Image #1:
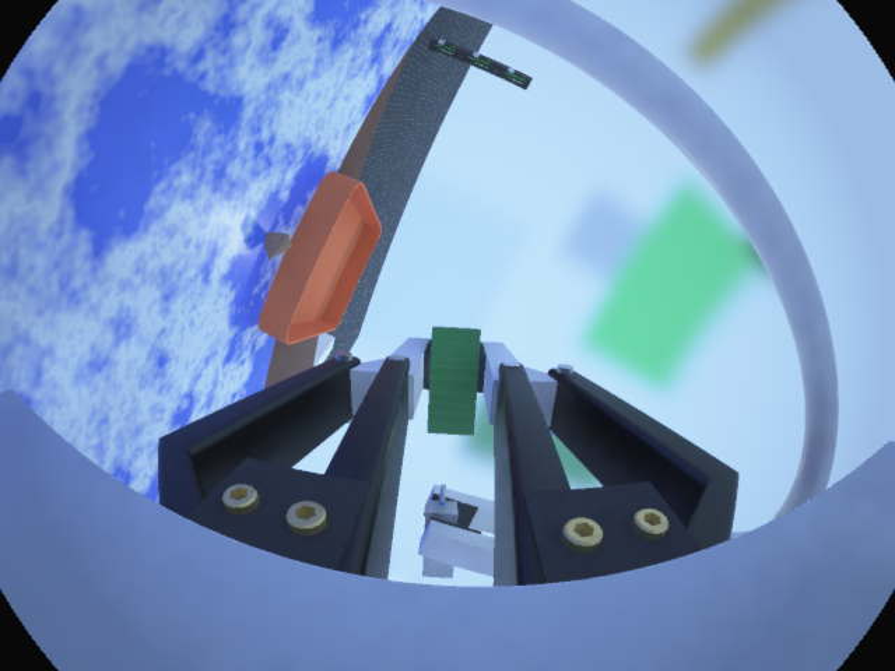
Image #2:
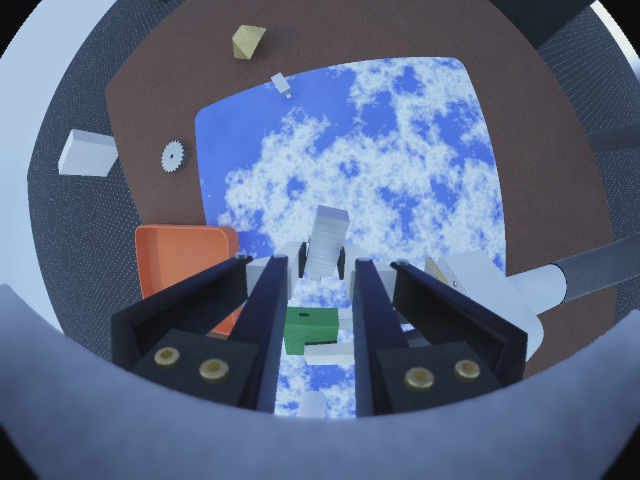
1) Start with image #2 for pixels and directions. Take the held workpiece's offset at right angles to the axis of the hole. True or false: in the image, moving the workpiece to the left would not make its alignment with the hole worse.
True

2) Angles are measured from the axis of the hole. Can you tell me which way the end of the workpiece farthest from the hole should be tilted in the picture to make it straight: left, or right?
Left

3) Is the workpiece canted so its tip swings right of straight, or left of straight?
Left

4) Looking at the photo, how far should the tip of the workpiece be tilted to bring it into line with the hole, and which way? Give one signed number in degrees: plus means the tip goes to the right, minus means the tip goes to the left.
11°
